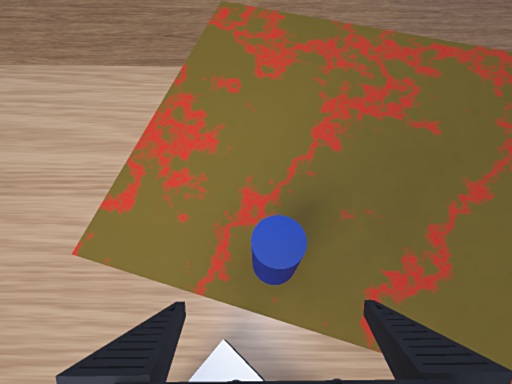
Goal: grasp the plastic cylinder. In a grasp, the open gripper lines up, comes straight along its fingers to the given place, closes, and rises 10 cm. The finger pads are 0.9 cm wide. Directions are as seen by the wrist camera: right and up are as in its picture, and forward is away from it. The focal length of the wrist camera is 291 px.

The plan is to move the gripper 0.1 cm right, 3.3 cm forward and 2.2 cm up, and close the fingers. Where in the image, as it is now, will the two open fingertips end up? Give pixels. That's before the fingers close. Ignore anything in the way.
[199, 255] and [346, 254]

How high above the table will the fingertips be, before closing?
1.7 cm

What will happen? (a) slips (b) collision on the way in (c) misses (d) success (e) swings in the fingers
d
